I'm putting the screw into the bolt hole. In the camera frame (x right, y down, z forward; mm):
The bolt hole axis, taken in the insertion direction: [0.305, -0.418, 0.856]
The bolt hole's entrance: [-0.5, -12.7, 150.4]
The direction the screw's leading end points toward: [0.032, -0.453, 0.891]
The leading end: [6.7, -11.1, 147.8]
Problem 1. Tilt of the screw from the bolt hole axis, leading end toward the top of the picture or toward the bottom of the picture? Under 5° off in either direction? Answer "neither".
neither
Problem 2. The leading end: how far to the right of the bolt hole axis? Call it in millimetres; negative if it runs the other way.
+7.8
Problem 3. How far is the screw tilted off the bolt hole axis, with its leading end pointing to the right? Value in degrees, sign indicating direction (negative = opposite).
-15.9
